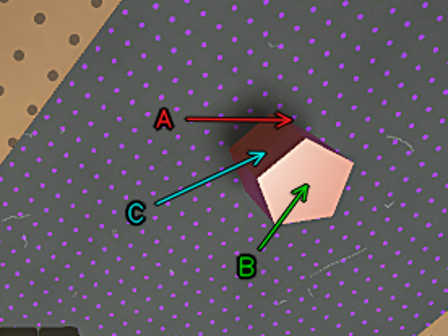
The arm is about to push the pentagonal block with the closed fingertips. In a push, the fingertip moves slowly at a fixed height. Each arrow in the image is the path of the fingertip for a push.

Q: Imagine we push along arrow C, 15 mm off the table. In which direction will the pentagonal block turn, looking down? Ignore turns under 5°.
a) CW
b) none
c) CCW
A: a
